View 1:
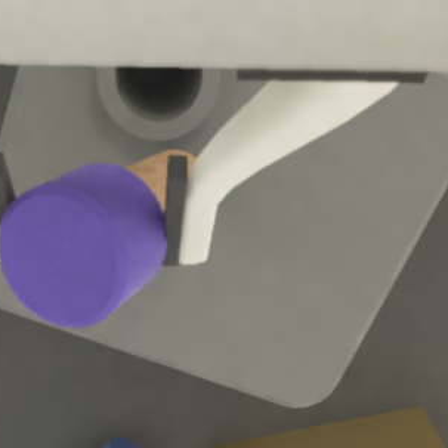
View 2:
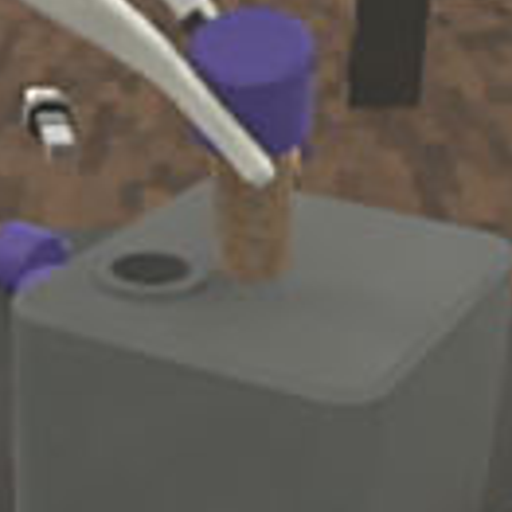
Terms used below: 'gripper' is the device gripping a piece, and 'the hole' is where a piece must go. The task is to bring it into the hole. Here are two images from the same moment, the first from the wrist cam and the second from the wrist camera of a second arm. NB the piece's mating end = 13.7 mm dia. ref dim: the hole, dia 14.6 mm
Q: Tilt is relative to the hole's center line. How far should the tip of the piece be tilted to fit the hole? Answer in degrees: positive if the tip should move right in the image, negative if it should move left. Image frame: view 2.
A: -4°

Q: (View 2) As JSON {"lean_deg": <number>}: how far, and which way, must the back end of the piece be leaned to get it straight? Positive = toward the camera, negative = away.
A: {"lean_deg": -21}

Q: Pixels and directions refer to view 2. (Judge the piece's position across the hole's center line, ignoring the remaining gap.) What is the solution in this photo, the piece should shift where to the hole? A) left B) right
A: A

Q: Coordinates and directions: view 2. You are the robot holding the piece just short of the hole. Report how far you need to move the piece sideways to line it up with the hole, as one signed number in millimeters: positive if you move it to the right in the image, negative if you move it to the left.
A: -18 mm
